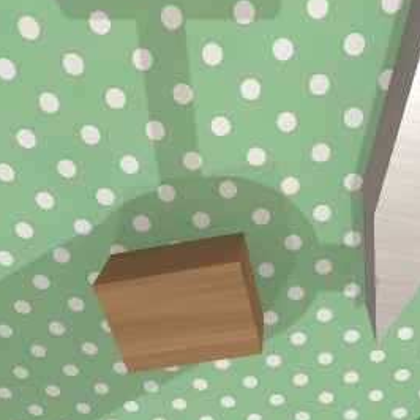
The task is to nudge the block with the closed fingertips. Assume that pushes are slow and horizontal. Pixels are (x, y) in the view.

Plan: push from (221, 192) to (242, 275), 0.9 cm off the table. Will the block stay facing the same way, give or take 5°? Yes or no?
No

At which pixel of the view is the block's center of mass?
(185, 303)

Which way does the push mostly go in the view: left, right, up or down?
down
